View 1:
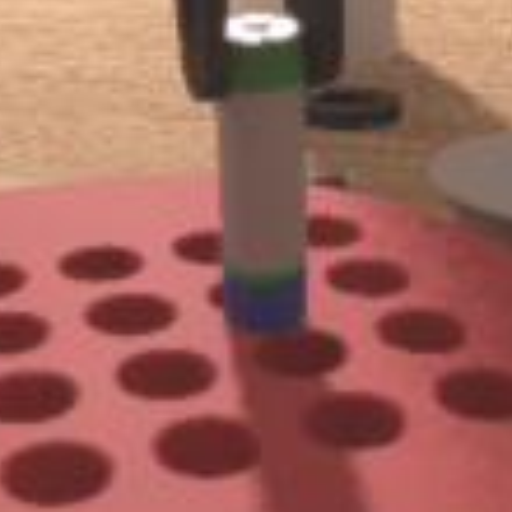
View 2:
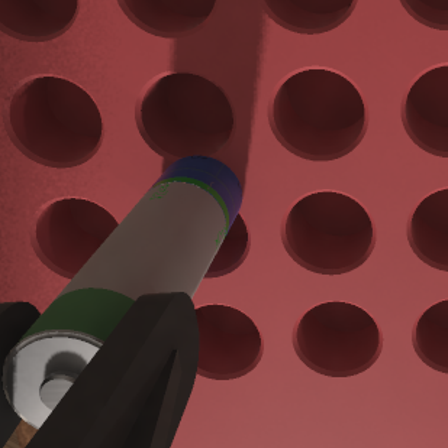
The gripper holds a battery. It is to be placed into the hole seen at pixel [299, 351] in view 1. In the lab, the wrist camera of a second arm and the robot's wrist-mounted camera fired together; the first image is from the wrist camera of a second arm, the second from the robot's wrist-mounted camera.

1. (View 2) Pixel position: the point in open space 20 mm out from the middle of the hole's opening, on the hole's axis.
(138, 165)

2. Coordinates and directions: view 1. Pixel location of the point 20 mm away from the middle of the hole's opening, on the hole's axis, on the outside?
(301, 236)

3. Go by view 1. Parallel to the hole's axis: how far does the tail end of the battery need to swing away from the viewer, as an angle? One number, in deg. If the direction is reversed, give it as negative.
1

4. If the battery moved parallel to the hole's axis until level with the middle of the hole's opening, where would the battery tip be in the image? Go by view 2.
(202, 191)

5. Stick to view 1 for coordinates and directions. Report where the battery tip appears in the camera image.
(265, 314)

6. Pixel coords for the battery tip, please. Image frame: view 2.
(201, 192)

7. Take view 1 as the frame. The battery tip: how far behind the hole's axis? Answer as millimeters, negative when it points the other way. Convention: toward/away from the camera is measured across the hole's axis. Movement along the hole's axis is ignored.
12.4

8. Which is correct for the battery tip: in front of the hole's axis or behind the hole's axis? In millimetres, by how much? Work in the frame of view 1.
behind, 12.4 mm

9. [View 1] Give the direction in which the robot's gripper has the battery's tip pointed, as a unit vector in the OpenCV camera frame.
[0.11, 0.90, 0.43]

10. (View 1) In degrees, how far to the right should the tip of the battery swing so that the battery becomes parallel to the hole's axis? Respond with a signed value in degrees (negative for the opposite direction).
-1

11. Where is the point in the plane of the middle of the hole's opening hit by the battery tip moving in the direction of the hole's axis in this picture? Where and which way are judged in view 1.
(265, 316)

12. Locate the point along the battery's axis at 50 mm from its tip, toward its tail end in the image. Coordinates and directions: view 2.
(67, 388)

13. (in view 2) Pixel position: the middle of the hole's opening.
(185, 118)

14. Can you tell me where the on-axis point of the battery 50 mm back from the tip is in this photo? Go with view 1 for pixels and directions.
(256, 27)

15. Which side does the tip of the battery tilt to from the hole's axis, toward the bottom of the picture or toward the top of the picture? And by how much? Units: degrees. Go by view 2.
down, 1°
